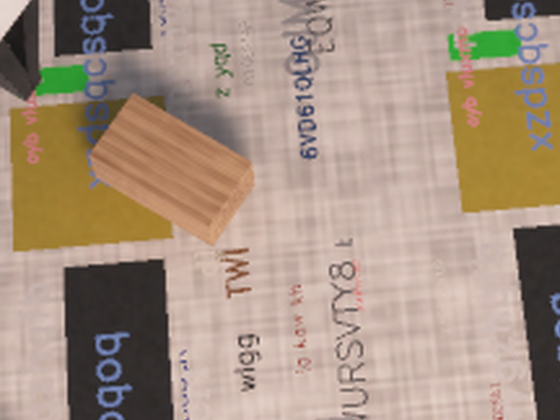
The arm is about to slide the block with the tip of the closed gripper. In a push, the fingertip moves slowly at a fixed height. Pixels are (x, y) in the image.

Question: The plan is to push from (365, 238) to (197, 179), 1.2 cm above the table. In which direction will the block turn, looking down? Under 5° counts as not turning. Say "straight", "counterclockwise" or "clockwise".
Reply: straight
